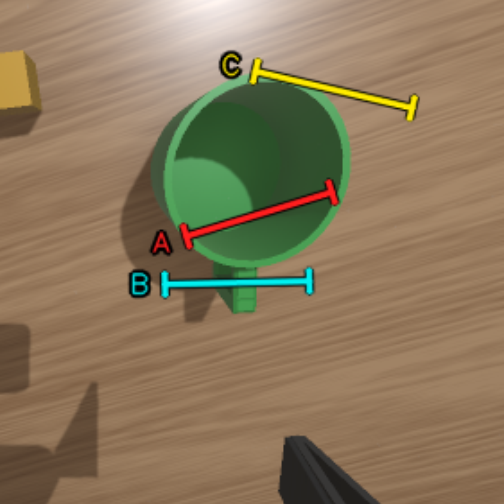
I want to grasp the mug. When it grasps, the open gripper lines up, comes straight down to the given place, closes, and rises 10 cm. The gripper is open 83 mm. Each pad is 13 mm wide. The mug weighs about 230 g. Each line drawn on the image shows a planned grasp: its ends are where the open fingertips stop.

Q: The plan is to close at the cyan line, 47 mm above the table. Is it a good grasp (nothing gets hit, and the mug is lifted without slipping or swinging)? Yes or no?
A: Yes
